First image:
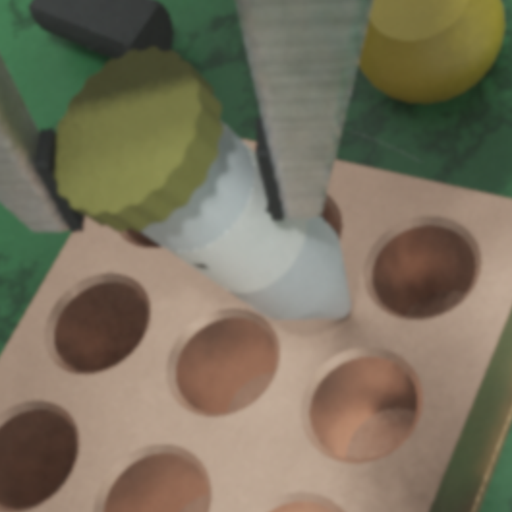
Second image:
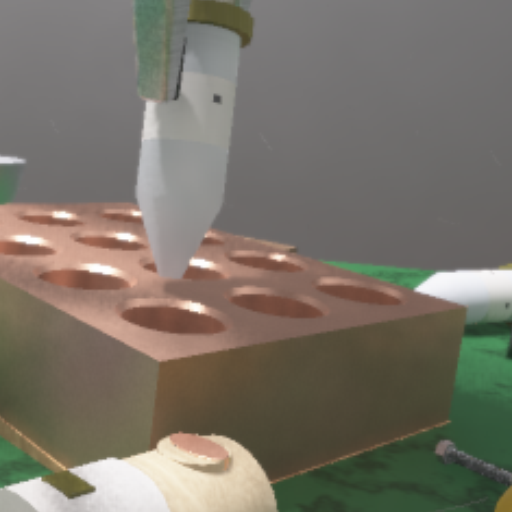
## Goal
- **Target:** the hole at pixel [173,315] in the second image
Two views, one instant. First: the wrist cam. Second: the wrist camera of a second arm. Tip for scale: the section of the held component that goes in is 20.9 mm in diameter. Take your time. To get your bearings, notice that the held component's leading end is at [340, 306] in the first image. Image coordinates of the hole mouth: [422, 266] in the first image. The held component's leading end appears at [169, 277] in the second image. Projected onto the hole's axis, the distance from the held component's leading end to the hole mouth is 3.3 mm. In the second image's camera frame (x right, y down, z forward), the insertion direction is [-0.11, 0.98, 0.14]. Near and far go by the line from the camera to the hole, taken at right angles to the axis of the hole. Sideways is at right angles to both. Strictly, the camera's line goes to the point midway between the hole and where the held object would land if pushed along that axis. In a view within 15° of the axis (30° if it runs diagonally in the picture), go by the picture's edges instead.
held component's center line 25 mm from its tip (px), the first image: [274, 253]
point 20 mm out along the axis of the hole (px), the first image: [401, 208]
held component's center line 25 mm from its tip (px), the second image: [182, 173]
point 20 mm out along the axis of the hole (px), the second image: [184, 223]
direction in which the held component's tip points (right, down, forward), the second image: [-0.12, 0.99, -0.09]
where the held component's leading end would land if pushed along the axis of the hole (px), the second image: [168, 291]
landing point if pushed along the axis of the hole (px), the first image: [344, 314]
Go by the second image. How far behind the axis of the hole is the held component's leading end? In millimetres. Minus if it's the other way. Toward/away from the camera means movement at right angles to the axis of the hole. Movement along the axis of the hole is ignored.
19.2
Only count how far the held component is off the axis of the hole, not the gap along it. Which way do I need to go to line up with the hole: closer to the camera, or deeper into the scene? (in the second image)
Closer to the camera.
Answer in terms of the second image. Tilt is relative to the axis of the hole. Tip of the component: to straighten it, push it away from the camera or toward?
Away
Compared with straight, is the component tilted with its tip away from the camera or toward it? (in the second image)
It's tilted with its tip toward the camera.
